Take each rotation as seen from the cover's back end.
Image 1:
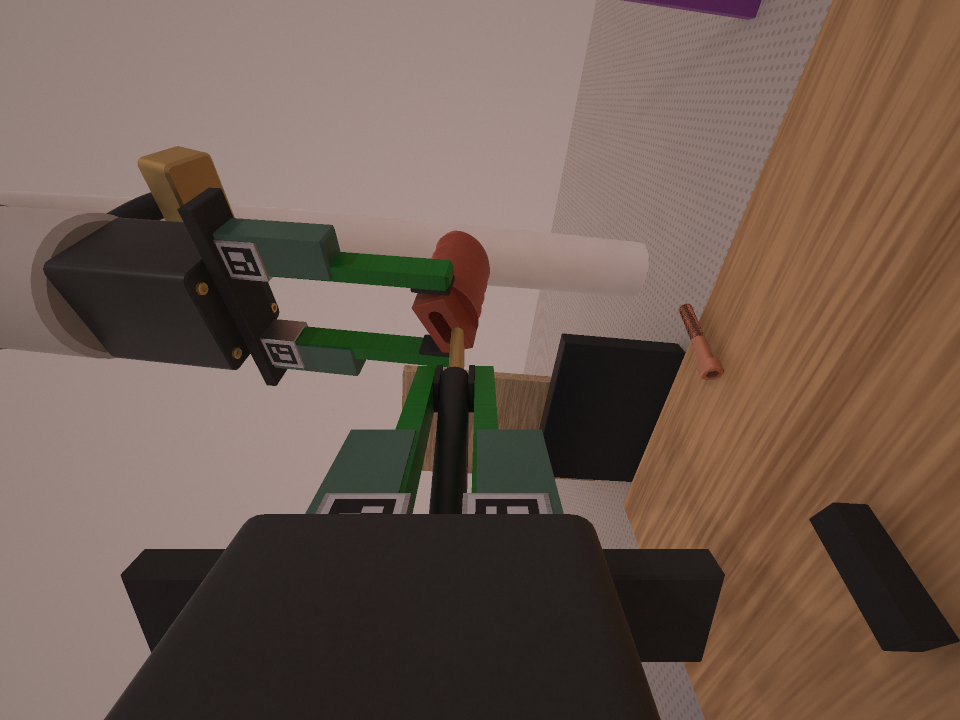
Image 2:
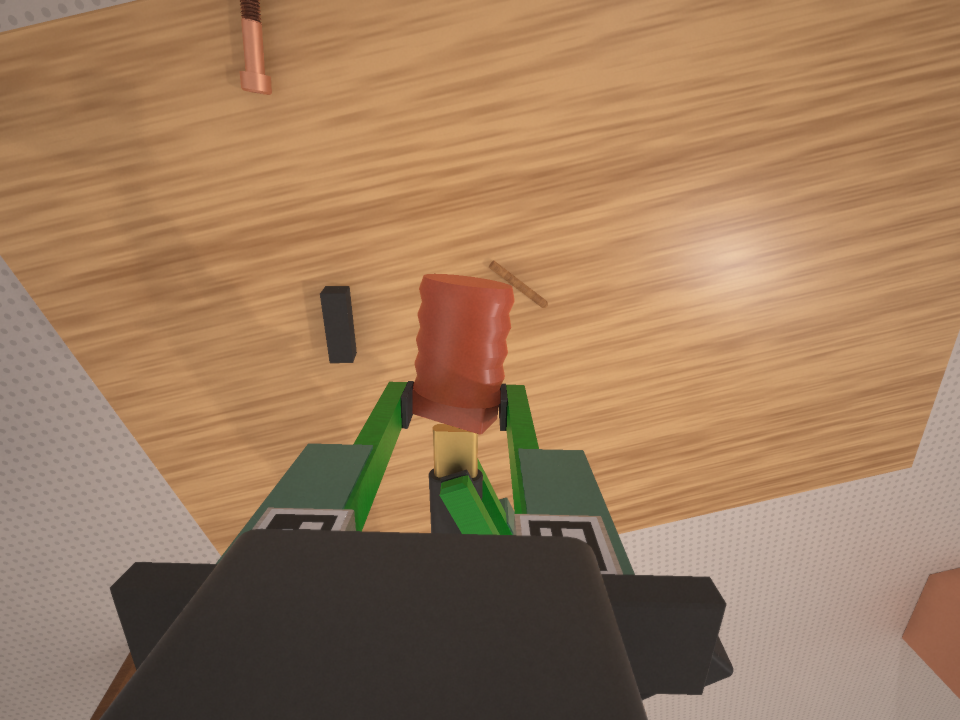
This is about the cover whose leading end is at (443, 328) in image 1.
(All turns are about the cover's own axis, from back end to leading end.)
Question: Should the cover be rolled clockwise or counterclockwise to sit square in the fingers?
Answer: counterclockwise
